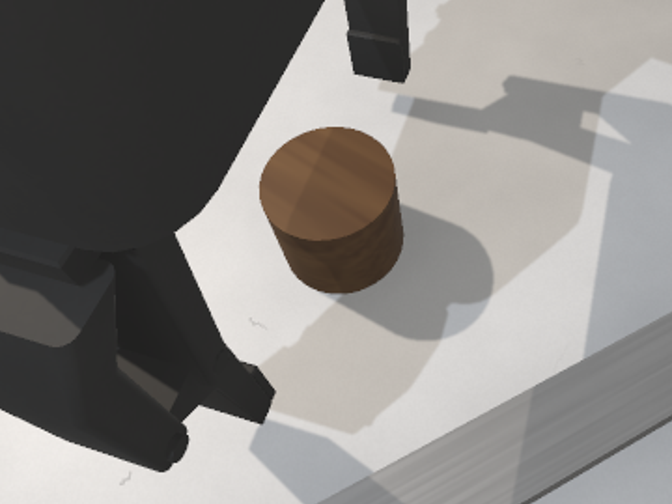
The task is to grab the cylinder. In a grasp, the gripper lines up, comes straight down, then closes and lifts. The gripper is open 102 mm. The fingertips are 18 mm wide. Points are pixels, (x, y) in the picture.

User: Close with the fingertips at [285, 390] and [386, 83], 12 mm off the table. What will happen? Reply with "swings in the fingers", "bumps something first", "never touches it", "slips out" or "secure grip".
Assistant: secure grip
